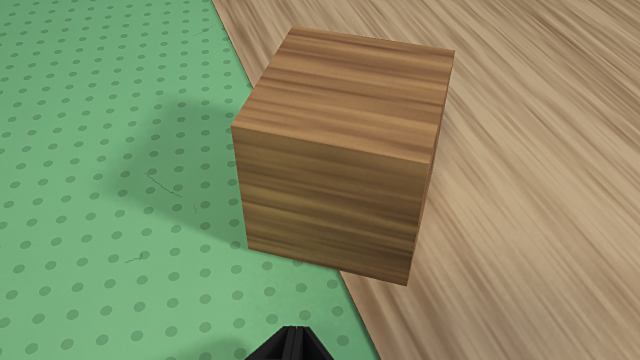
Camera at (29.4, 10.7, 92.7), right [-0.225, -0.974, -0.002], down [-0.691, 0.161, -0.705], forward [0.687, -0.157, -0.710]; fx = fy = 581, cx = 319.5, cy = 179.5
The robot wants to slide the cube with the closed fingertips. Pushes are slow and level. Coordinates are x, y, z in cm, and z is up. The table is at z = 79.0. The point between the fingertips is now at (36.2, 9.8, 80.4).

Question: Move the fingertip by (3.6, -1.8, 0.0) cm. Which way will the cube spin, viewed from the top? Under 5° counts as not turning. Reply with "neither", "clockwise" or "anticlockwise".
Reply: neither

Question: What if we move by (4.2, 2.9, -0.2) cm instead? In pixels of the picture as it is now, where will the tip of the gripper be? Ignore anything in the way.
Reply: (162, 239)
